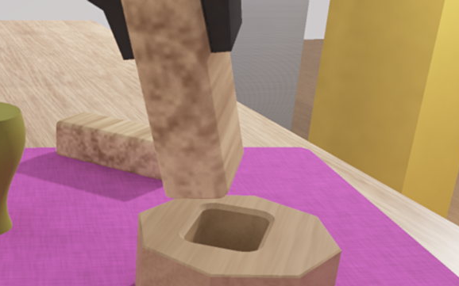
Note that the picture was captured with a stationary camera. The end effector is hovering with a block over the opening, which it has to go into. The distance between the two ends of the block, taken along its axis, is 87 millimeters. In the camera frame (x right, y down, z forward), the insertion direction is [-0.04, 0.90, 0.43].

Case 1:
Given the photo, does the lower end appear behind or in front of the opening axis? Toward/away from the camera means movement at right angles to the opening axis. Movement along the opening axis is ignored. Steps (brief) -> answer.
Lower end at [205, 174], opening at [228, 225]
Gap along the axis ≈ 25.2 mm
Pushed straight in, it lands at [200, 234]
Its miss has a component of 11.3 px toward the viewer
Scale that way ≈ 1.01 px/mm
Offset = 11.3 / 1.01 = 11.2 mm
Answer: in front

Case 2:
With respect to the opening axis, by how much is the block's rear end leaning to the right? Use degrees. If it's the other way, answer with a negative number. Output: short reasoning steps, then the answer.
Lower end at [205, 174]
50 mm back along its center line: [183, 49]
If it were straight, that would be at [218, 39]
The difference has a component of 32.7 px to the left
At about 2.91 px/mm, that's 32.7 / 2.91 = 11.2 mm
Its rear end leans asin(11.2 / 50) = 13° that way, so its lower end points to the right
Answer: -13

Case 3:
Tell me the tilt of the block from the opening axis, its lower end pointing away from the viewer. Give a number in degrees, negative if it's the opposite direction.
12

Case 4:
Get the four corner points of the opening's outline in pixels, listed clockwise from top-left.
[205, 202], [272, 213], [255, 252], [179, 238]

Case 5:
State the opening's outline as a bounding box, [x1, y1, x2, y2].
[179, 202, 272, 252]

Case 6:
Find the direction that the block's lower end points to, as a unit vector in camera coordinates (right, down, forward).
[0.21, 0.79, 0.57]

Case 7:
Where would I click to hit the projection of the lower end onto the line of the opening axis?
[234, 167]
